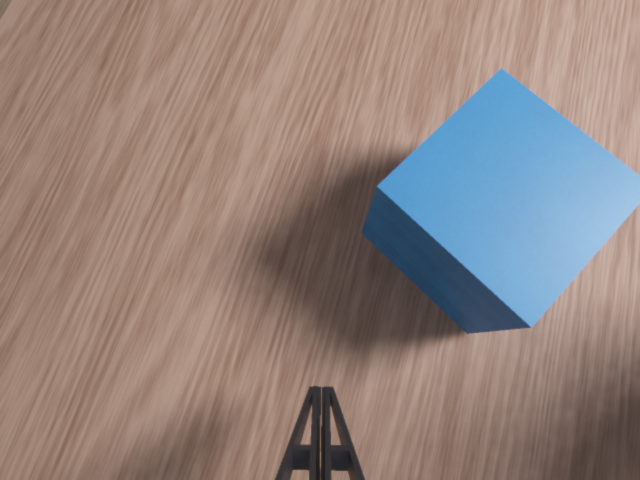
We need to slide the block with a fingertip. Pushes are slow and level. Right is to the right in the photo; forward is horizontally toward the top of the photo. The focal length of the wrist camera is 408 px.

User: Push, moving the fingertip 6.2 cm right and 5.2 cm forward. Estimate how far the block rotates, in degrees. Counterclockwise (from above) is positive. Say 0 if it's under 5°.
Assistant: 14
